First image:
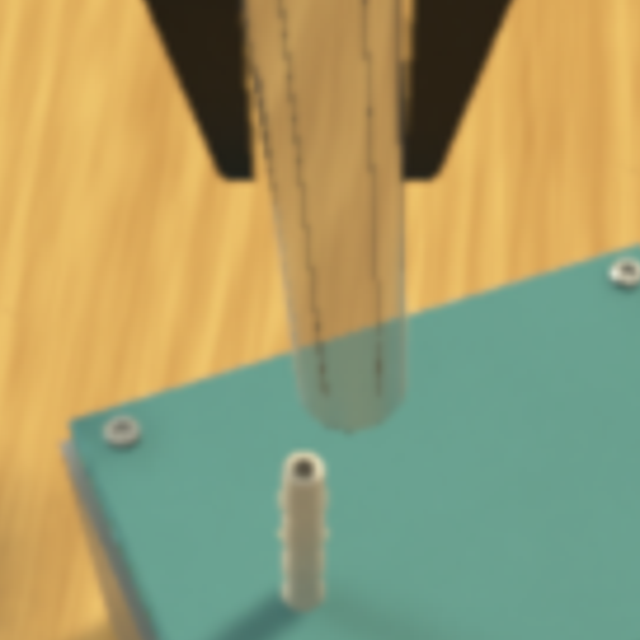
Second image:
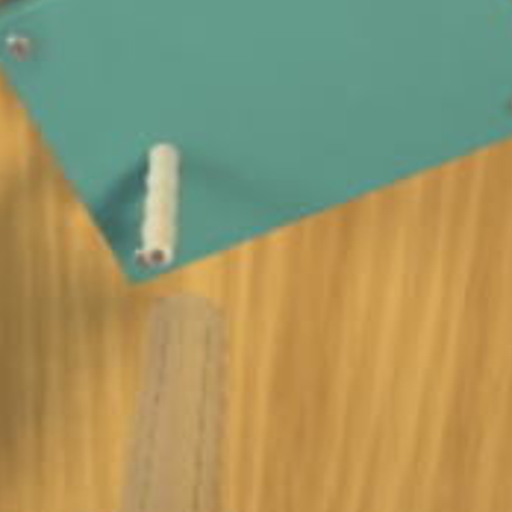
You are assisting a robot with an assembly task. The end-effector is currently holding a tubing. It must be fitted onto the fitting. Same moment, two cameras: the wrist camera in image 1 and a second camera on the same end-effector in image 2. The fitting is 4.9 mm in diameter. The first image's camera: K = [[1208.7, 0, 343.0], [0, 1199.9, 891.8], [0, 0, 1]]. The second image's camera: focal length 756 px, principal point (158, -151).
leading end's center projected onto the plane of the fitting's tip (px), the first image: (347, 467)
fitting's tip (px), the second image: (157, 256)
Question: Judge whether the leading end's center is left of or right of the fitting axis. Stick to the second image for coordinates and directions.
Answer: right
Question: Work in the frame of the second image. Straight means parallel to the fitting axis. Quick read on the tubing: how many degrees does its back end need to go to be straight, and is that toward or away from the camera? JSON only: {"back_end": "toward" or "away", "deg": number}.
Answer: {"back_end": "toward", "deg": 5}
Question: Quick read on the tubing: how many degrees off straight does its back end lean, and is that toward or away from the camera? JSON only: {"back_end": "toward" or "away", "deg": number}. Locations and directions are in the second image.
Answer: {"back_end": "away", "deg": 5}
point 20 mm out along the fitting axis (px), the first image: (303, 310)
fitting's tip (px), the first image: (303, 468)
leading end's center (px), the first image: (352, 386)
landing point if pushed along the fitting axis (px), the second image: (188, 253)
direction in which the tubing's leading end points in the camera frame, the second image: [0.13, -0.31, 0.94]
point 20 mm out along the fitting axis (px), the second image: (149, 388)
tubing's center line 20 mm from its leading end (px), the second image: (170, 500)
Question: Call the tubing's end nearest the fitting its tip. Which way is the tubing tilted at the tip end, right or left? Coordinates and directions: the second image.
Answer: Right
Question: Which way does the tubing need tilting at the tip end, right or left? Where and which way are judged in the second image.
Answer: Left
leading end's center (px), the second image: (188, 320)
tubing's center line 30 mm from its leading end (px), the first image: (329, 89)
